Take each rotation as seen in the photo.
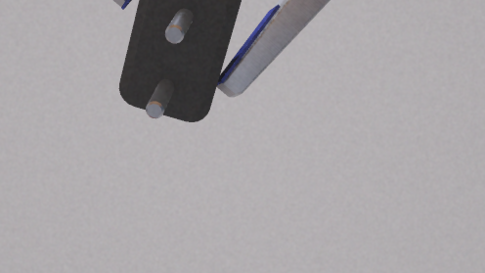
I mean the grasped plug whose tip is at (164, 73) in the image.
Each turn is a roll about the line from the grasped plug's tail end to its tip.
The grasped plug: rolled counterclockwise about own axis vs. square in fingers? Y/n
yes
